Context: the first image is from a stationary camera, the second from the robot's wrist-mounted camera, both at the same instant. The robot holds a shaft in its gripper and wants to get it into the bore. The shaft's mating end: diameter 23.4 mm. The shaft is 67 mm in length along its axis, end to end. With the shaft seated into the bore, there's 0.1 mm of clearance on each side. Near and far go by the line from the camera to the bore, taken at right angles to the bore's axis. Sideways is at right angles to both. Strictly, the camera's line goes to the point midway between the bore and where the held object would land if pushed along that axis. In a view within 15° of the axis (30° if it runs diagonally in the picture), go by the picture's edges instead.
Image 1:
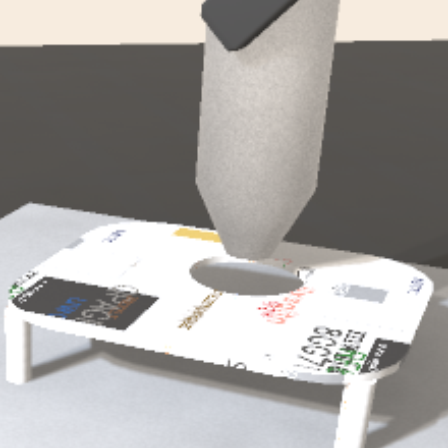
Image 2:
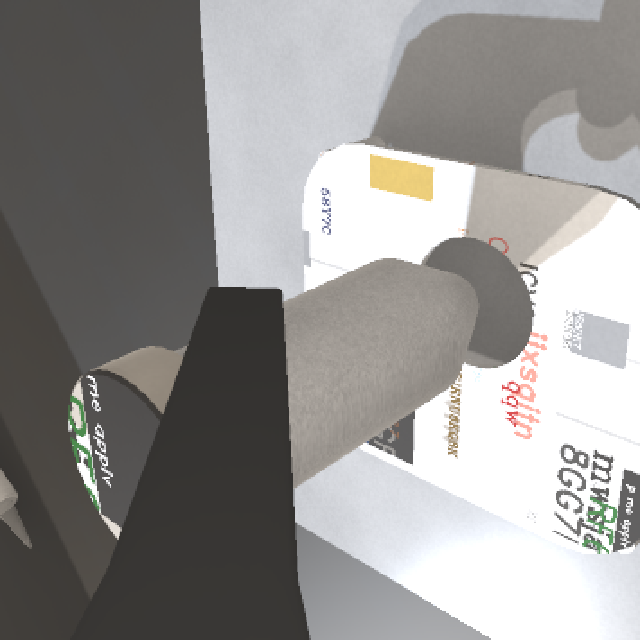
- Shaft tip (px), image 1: [248, 252]
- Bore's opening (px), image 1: [247, 274]
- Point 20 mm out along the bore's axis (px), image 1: [257, 177]
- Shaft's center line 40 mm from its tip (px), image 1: [268, 45]
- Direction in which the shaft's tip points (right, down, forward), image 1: [-0.01, 0.87, 0.50]
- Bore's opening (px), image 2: [471, 303]
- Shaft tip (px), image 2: [455, 300]
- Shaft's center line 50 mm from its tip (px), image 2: [234, 420]
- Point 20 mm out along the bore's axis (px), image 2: [398, 342]
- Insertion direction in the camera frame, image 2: [0.70, -0.30, 0.65]
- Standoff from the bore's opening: 4 mm
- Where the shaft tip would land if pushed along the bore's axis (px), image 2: [469, 292]
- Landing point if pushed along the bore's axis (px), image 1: [246, 271]

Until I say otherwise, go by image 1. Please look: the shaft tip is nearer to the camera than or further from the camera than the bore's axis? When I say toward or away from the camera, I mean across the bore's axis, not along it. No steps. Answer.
Further

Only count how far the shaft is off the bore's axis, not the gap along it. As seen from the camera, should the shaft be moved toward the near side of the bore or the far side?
near
